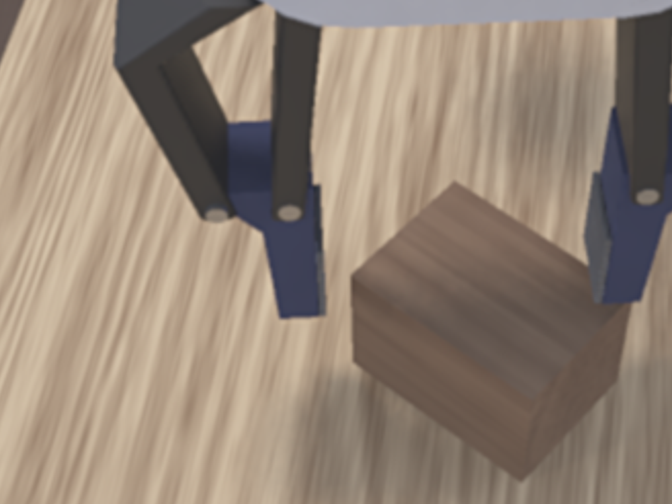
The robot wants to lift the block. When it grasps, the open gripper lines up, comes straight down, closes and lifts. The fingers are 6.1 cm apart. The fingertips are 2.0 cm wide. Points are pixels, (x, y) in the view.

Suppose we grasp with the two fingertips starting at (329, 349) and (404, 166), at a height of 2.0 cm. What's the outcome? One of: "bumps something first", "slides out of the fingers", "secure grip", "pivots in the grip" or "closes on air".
slides out of the fingers
